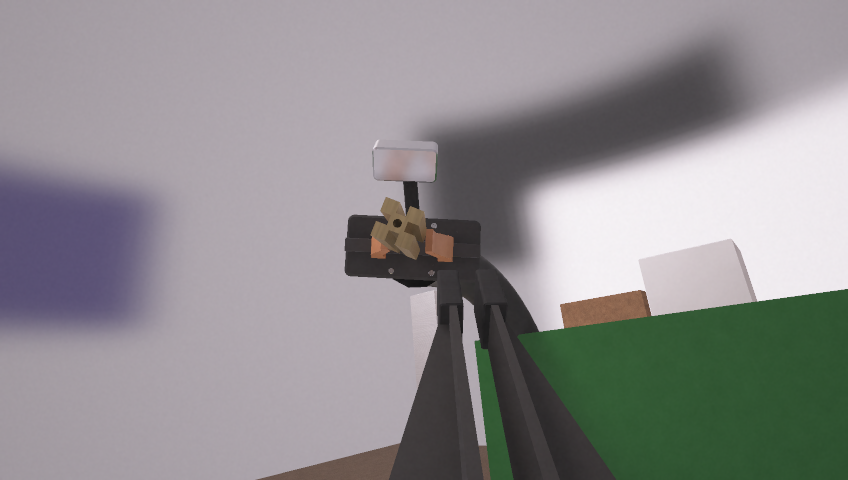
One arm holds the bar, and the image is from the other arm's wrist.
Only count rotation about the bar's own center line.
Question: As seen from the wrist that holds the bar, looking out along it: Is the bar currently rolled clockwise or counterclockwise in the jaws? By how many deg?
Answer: 18 degrees counterclockwise
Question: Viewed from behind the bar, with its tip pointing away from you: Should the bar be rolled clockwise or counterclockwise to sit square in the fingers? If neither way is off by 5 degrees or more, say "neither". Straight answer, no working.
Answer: Clockwise
